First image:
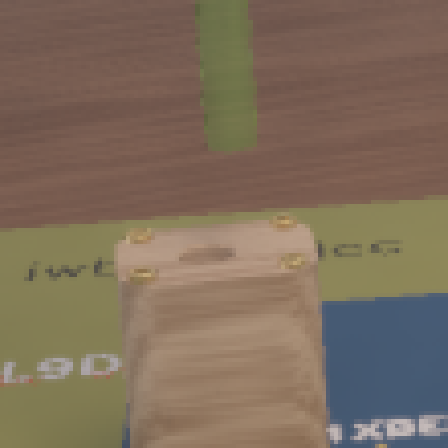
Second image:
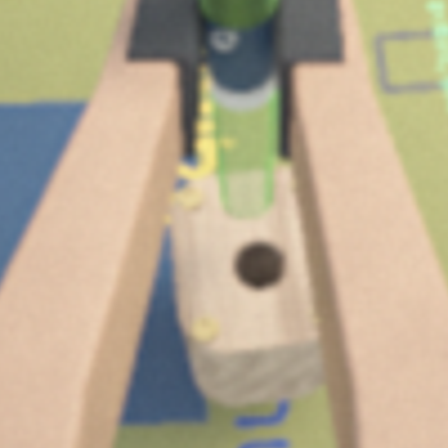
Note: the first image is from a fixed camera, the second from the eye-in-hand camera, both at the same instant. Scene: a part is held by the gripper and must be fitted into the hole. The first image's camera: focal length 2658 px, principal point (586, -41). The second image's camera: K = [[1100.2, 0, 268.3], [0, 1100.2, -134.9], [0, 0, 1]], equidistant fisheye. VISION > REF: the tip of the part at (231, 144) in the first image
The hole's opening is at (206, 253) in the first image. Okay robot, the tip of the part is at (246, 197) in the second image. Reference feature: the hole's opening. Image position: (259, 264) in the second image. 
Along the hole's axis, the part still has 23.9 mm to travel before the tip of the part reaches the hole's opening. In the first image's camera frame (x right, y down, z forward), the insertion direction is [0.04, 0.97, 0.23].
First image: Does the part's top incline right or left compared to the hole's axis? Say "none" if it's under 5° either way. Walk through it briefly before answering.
Tip at (231, 144)
30 mm back along its center line: (222, 12)
If it were straight, that would be at (222, 12)
The difference has a component of 0.2 px left
At about 4.65 px/mm, that's 0.2 / 4.65 = 0.0 mm
Its top leans asin(0.0 / 30) = 0° that way
Final answer: none
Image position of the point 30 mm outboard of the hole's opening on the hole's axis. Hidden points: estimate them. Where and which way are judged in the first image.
(196, 123)
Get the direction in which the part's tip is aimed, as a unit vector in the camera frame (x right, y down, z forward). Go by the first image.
[0.04, 0.97, 0.23]
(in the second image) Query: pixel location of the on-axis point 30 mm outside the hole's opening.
(258, 217)
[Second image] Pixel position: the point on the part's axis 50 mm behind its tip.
(242, 87)
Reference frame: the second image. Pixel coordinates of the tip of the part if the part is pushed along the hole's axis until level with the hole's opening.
(248, 236)
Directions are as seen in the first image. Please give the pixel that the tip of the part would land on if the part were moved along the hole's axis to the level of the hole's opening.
(239, 247)
